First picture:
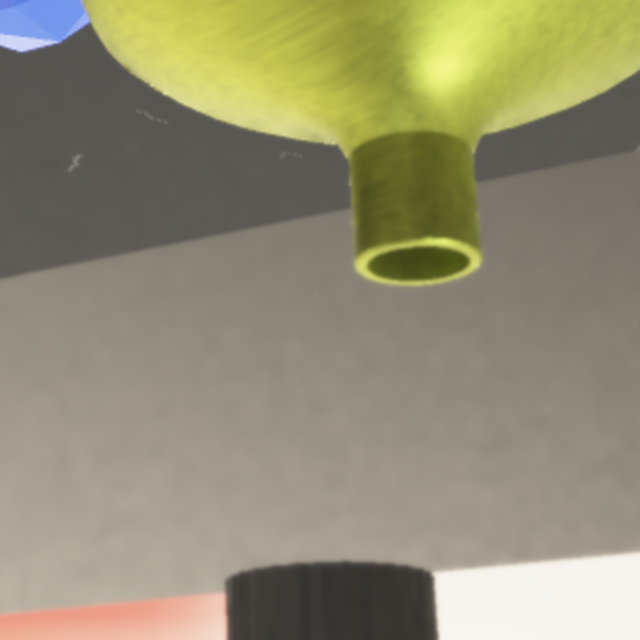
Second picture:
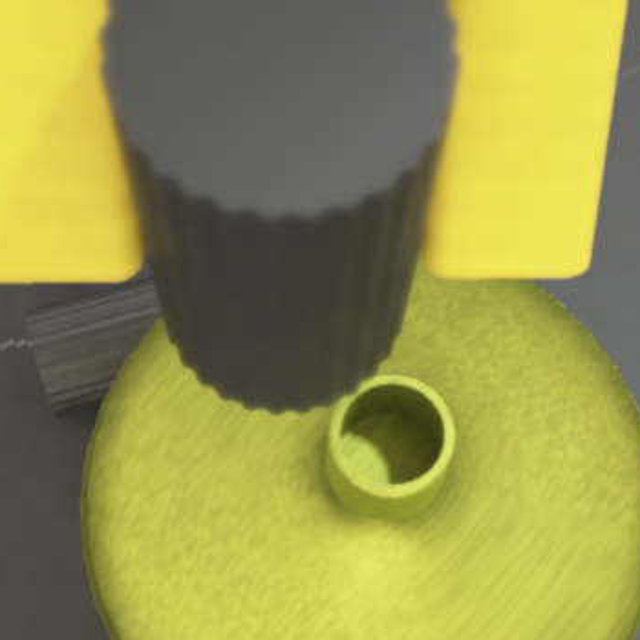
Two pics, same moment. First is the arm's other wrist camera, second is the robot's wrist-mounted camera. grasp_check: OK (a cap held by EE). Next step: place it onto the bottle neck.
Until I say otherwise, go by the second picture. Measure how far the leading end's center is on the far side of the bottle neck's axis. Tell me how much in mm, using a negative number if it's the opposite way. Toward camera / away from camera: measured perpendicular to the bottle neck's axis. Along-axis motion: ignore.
+1.1

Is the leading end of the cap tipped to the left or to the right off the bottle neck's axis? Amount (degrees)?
0.3° left
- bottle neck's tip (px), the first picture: (418, 264)
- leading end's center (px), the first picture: (329, 579)
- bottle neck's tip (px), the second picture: (392, 433)
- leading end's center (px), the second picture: (283, 297)
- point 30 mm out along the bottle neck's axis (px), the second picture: (425, 304)
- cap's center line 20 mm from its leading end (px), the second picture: (282, 159)
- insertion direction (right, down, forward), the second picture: [-0.08, 0.21, 0.97]
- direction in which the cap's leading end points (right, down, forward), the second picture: [-0.08, 0.21, 0.98]
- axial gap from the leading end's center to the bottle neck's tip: 25.3 mm
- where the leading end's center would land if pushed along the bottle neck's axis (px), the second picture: (286, 407)
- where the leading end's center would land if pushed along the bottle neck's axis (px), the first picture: (315, 255)
